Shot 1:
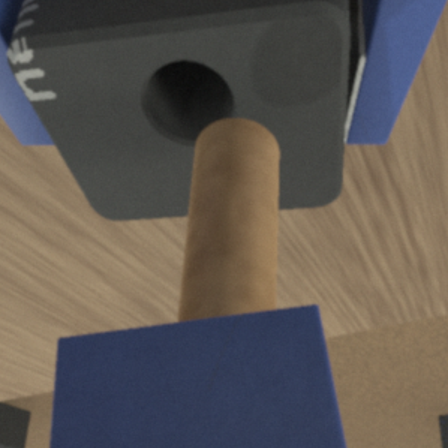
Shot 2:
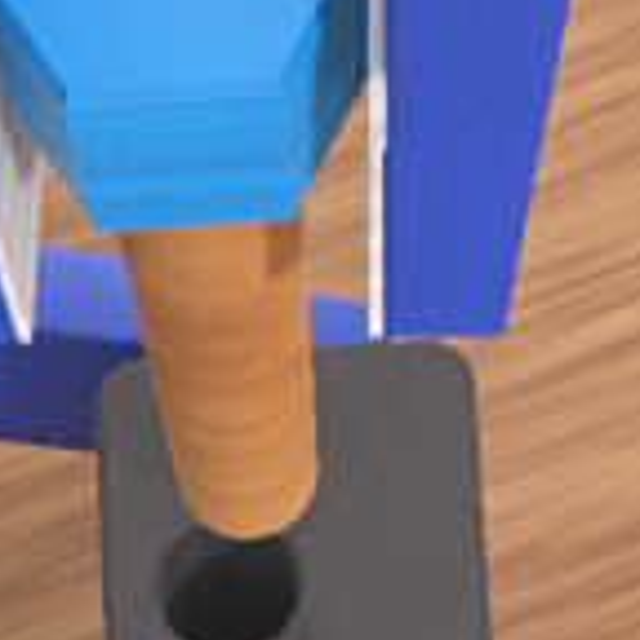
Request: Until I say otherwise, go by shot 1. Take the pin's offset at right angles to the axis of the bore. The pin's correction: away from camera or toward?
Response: Toward the camera.
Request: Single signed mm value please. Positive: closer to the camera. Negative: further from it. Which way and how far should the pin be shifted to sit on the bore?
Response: 0.8
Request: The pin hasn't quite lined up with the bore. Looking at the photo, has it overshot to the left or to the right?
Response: It has overshot to the right.
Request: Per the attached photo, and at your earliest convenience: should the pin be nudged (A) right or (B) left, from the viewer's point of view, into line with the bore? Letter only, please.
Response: B
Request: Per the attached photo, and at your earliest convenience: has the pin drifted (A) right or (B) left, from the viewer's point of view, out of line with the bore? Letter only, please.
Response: A
